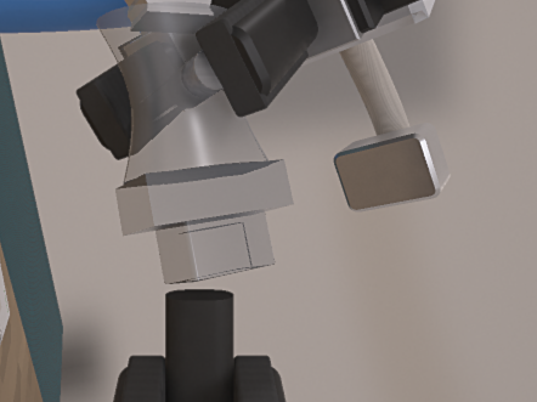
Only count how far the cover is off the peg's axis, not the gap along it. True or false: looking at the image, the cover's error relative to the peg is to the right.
True
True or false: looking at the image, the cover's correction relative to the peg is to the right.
False
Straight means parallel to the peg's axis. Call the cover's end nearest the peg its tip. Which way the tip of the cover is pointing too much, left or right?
It points too much to the right.
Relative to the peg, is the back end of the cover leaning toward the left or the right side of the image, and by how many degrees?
Toward the left side, 11 degrees
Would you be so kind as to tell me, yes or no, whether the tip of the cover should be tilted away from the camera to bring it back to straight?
Yes
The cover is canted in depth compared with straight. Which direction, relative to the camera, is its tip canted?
Toward the camera
